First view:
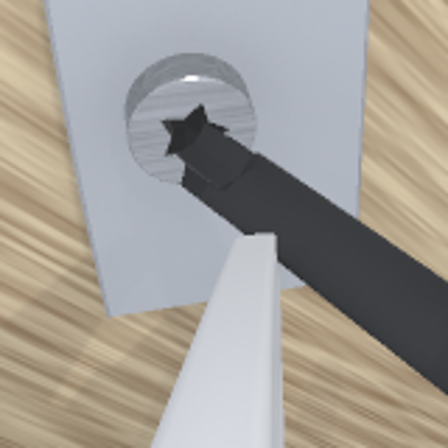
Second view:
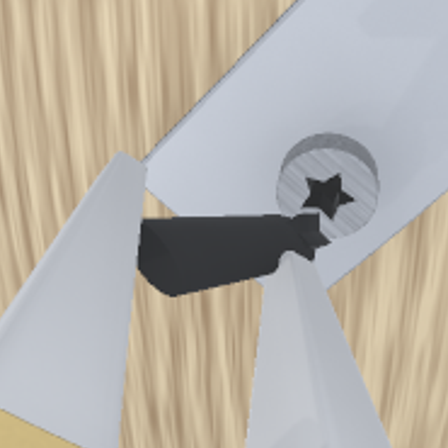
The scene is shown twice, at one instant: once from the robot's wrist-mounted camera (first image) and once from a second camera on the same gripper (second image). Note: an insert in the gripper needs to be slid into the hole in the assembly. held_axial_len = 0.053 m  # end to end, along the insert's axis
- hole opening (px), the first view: (192, 134)
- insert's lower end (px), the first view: (200, 153)
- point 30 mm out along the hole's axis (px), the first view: (218, 256)
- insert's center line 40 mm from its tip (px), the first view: (400, 301)
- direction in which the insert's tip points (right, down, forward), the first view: [-0.74, -0.55, 0.39]
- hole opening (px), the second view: (326, 196)
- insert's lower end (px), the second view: (307, 237)
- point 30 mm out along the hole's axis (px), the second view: (316, 277)
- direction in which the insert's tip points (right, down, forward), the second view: [0.46, 0.16, 0.87]
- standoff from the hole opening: 11.6 mm
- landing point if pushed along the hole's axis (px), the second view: (311, 208)
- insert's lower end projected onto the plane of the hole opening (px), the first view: (191, 111)
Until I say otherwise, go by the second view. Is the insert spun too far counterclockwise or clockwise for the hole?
Counterclockwise
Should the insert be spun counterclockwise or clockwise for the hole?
Clockwise
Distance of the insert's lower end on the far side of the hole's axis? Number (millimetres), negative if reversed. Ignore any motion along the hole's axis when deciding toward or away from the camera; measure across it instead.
+3.4
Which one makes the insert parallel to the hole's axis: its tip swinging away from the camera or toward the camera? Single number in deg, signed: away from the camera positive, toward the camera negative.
-25
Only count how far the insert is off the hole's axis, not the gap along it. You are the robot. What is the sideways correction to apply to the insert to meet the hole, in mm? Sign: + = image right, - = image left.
+2.8 mm
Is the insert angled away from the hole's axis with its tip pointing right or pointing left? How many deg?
right, 23°
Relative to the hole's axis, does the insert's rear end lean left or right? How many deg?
left, 23°
